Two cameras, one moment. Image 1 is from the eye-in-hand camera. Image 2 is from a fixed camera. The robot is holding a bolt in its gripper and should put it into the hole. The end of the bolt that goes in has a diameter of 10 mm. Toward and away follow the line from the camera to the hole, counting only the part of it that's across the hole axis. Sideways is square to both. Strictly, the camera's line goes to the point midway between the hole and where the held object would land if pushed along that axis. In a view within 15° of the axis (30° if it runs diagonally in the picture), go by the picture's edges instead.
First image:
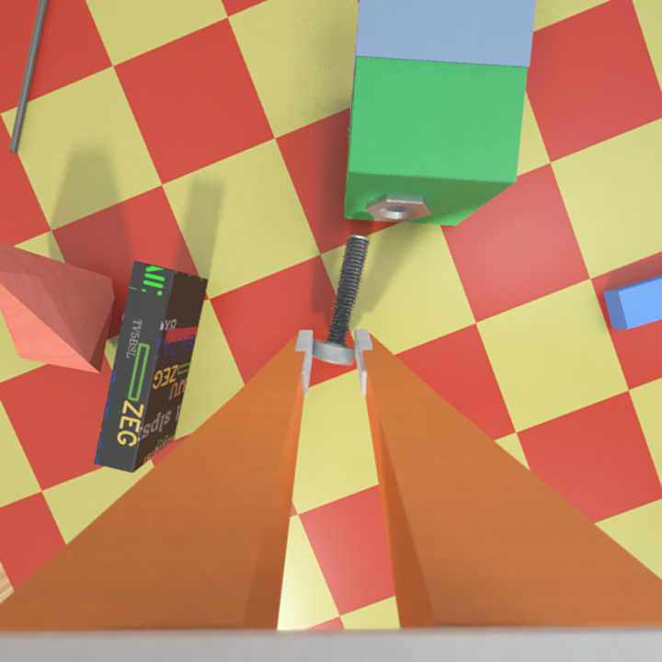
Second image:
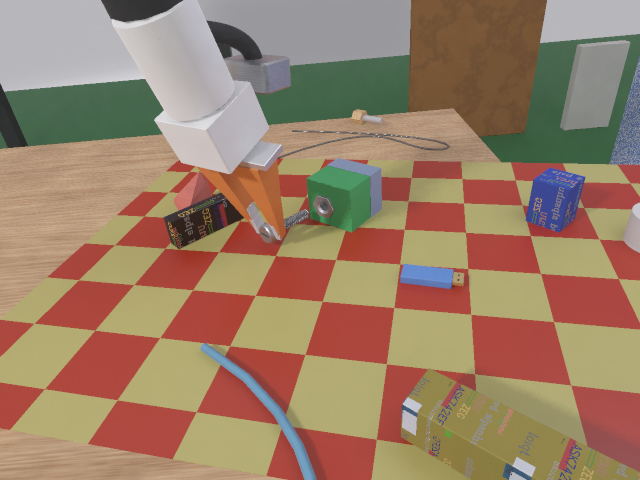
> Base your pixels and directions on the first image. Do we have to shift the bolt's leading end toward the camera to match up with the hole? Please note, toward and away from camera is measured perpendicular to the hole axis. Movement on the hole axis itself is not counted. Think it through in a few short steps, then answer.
The first image: tip at [358, 238], hole at [397, 212]
The second image: tip at [306, 213], hole at [322, 207]
Let g be the gap along the axis, d the offset away from the first image's camera, and s the offset to the right in the first image
s ≈ -15.2 mm
In the first image it looks 10.2 mm out along the axis: 0.95 g + 0.32 d + 0.02 s = 10.2
In the second image it looks -4.7 mm across the axis (down is positive): 0.83 d + 0.56 s = -4.7
Solving: g = 9.5 mm, d = 4.6 mm
=> Yes
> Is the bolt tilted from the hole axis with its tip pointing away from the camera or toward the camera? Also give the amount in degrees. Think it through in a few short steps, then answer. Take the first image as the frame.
If it were straight, the bolt would be seen about 76° from end-on
It's seen about 75° from end-on
Its rear end leans 76 - 75 = 1° toward the camera, so its tip points away from the camera
=> Away, 1°
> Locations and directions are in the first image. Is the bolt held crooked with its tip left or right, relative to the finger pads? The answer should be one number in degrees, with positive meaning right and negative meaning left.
13
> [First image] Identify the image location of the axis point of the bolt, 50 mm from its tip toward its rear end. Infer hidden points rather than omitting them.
[333, 353]
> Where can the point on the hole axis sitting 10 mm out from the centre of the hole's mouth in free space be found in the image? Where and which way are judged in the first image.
[395, 238]
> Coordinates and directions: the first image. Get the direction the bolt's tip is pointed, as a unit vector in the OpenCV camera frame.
[0.21, -0.98, -0.04]
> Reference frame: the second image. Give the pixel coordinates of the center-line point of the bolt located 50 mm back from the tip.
[267, 233]
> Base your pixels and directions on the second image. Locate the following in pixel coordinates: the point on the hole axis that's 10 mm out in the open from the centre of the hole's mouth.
[316, 211]
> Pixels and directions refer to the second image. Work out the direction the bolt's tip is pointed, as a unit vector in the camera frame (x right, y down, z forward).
[0.72, -0.42, 0.55]
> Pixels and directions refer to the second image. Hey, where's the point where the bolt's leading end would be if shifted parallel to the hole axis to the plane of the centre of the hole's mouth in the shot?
[312, 209]
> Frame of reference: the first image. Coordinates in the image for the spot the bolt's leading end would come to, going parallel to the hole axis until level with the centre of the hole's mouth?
[360, 215]
